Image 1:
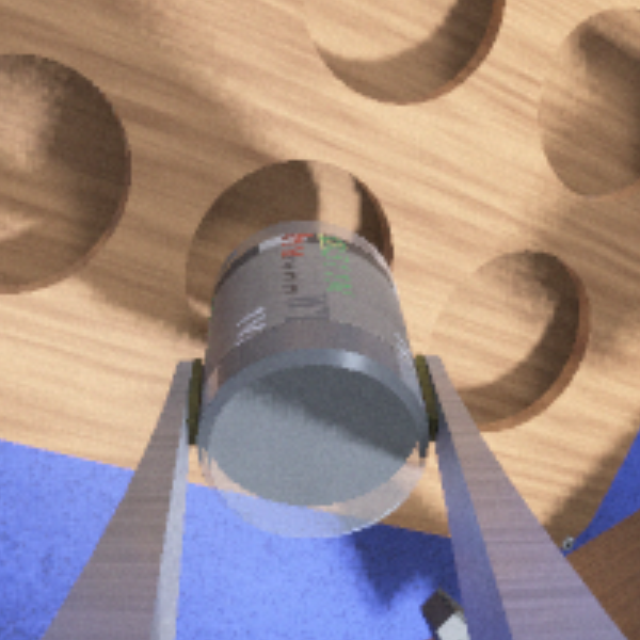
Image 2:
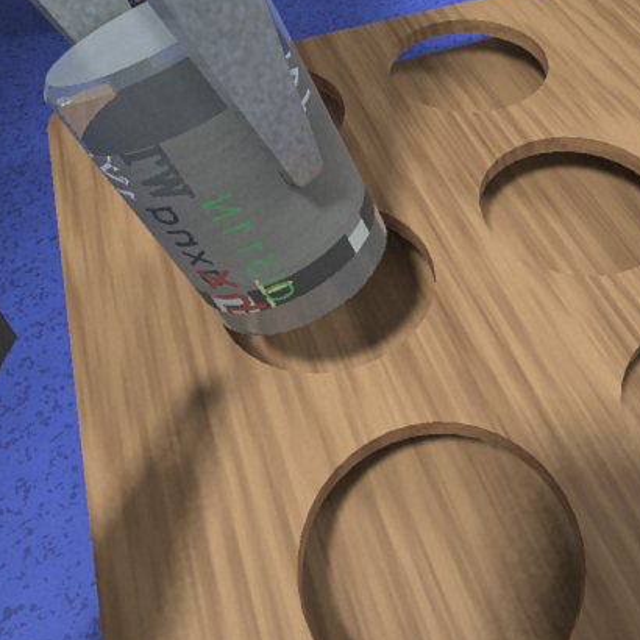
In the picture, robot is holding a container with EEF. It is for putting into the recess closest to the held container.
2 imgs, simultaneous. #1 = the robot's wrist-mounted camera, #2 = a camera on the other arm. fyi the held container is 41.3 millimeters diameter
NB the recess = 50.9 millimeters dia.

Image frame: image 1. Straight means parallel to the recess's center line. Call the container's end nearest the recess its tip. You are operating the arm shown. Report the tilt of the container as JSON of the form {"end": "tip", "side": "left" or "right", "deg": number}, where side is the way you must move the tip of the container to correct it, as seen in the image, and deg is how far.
{"end": "tip", "side": "left", "deg": 20}

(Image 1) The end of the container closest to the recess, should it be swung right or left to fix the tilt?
It should be swung left.

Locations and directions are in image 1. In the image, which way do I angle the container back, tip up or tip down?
Tip down

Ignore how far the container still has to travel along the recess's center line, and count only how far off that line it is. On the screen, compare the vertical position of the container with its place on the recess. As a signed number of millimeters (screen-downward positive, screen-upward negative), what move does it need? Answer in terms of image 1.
-5.2 mm

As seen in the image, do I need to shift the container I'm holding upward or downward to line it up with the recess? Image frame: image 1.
upward

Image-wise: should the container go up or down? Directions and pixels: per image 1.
Up
